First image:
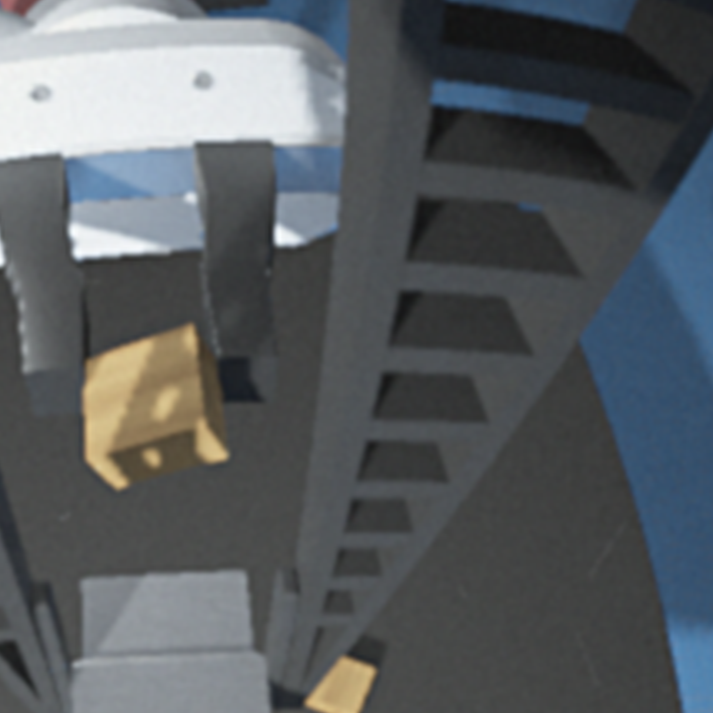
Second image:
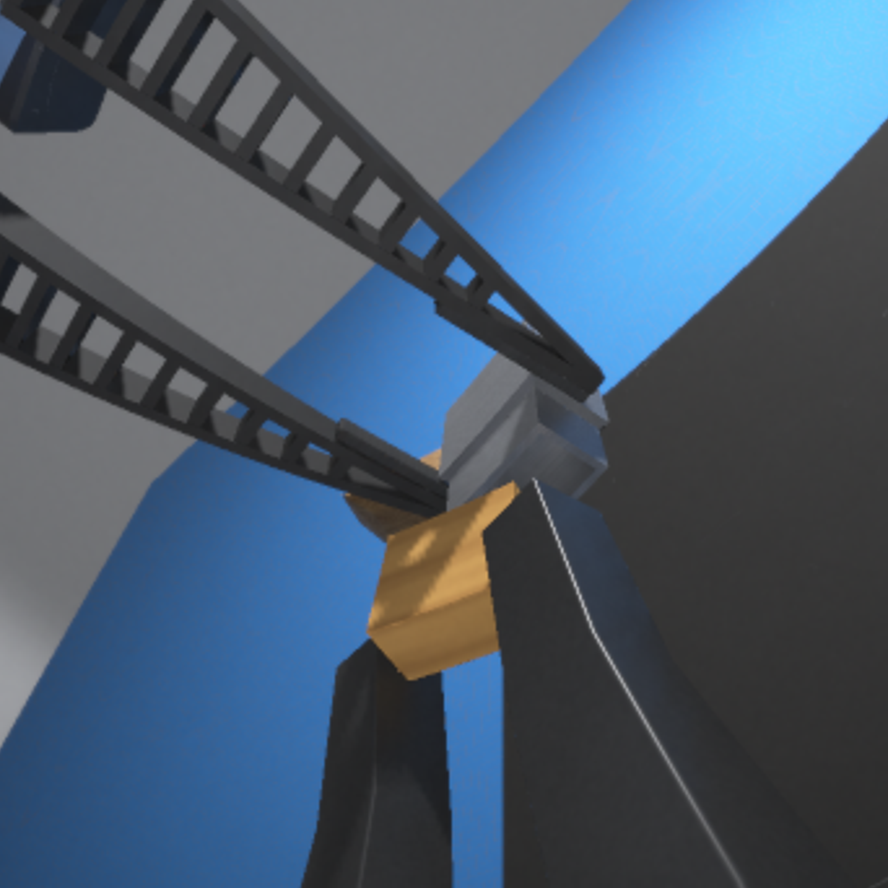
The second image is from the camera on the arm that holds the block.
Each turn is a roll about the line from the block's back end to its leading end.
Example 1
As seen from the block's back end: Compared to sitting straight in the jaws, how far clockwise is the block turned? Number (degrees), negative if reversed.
23

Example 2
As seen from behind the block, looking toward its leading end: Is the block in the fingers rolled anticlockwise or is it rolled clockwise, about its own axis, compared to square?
Clockwise

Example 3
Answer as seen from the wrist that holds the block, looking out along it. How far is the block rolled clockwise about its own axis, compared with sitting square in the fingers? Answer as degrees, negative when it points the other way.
23

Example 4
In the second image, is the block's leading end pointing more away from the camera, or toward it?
Away

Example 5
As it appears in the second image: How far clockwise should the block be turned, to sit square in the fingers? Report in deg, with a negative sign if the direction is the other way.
-23
